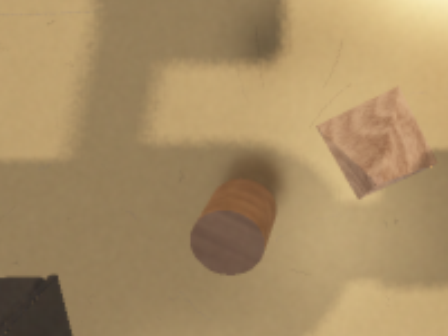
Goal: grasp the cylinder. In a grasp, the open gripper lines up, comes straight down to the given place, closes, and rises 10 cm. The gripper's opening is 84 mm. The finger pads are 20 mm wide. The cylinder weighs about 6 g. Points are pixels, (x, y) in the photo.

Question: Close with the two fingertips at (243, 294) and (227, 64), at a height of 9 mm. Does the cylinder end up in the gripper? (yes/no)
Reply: yes
